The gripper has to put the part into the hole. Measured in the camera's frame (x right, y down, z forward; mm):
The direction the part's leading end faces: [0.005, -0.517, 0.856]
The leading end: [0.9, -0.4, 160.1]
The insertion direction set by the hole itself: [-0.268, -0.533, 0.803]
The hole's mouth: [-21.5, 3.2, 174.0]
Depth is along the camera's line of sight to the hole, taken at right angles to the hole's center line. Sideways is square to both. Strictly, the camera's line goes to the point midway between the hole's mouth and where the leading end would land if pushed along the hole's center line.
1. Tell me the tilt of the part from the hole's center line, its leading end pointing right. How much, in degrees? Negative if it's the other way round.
14

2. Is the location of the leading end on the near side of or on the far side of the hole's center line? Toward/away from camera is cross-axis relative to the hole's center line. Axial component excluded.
near side

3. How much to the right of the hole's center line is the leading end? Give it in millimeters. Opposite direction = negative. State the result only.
21.3

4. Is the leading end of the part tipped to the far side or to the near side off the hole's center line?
far side
